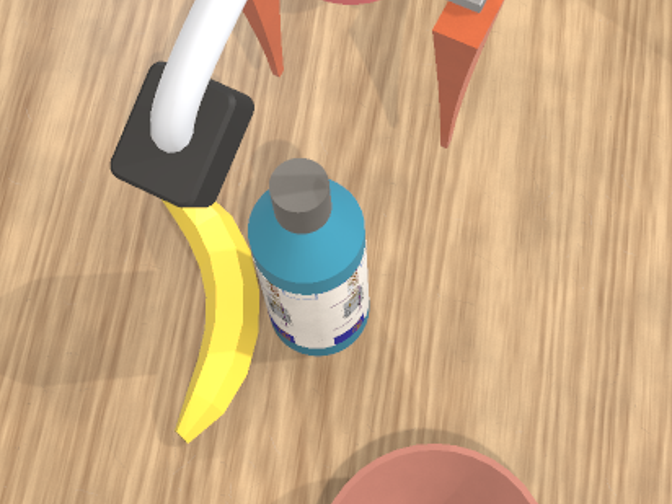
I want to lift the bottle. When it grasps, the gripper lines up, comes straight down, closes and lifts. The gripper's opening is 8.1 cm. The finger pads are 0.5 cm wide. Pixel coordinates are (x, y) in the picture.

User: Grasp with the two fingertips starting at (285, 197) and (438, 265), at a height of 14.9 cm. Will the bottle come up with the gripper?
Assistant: No.
